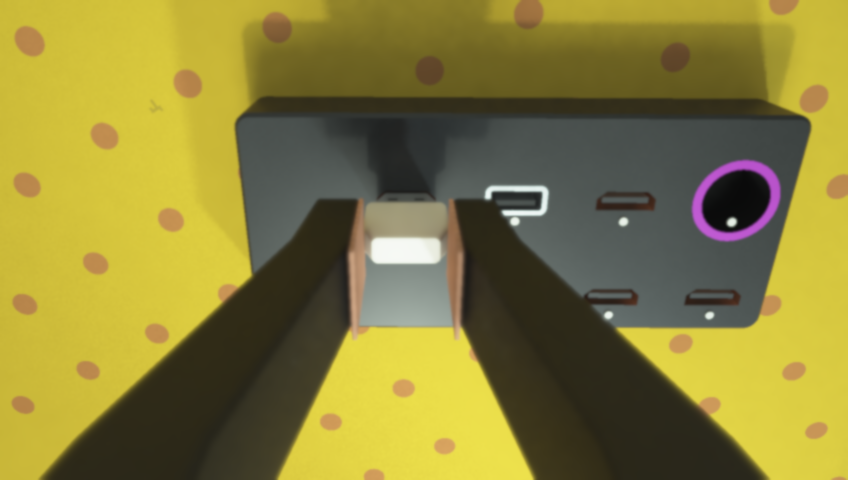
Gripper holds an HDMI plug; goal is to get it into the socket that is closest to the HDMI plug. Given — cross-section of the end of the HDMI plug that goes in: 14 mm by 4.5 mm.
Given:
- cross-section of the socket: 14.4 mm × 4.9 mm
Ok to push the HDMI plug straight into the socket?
Yes. It's lined up and straight, so slide it straight in.
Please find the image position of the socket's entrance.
x=406, y=200
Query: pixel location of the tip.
x=406, y=202
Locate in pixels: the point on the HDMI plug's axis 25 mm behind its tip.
x=406, y=246
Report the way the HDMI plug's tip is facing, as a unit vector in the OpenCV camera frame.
[-0.01, -0.41, 0.91]
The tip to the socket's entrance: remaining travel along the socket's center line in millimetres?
1 mm
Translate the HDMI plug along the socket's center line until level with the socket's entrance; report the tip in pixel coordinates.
x=406, y=200
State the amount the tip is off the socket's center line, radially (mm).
0 mm
